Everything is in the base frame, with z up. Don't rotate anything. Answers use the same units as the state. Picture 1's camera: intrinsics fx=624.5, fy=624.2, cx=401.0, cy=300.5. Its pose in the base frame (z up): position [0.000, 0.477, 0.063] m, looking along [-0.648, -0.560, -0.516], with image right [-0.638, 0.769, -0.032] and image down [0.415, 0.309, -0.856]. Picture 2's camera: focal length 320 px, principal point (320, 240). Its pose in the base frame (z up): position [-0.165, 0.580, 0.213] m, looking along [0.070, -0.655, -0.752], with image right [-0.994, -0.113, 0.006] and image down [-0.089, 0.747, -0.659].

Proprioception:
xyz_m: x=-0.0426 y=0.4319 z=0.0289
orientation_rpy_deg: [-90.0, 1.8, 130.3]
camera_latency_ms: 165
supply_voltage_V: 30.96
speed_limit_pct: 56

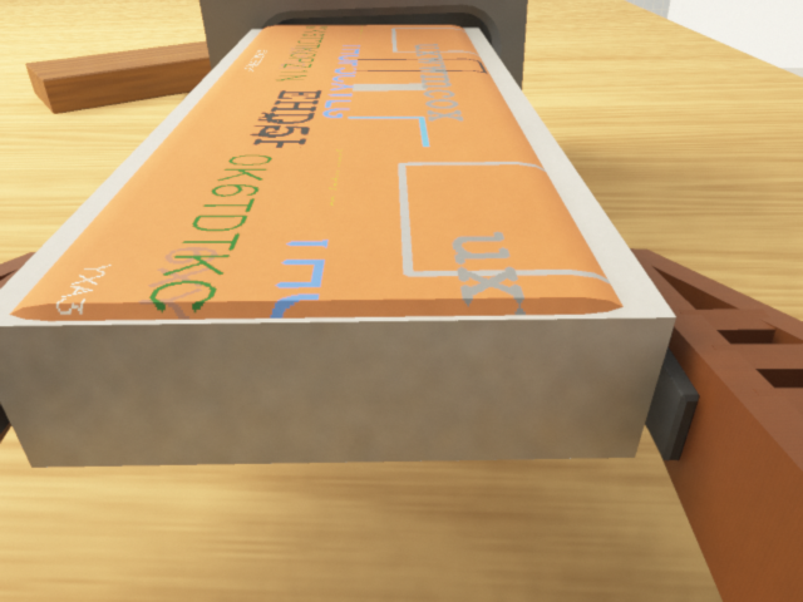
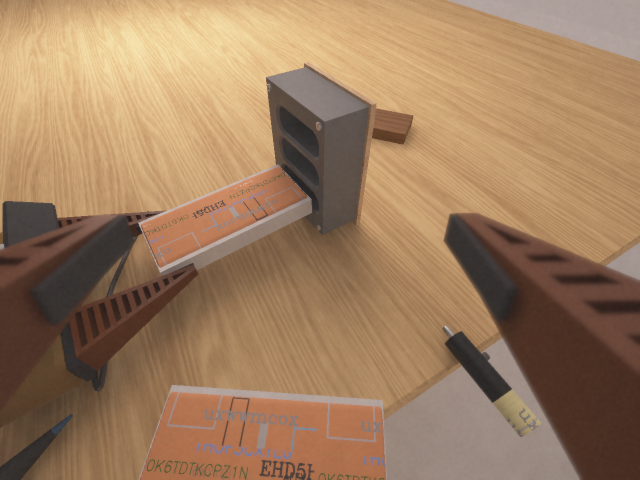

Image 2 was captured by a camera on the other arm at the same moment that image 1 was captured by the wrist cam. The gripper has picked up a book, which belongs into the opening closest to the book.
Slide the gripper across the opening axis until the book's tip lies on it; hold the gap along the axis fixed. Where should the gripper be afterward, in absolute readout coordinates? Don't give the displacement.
x=-0.0448 y=0.4345 z=0.0290

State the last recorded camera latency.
165 ms
